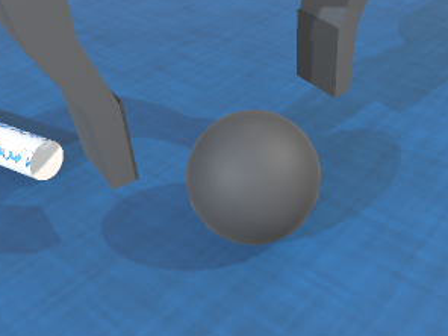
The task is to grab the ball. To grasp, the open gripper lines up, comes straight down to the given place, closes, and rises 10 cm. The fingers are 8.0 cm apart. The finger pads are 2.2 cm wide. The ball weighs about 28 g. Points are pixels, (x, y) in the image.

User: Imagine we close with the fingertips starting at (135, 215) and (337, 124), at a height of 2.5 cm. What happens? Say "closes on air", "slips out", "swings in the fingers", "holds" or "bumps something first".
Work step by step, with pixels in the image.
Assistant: Way in: clear.
The fingers overlap it by 1.9 cm from their tips.
Width at the pads: 4.3 cm
Once gripped, the pads press on it about 10° from head-on.
Weight: about 28 g
Center of mass: (253, 177), 0.3 cm horizontally from the middle of where it's gripped
The pads can hold that.
Answer: holds
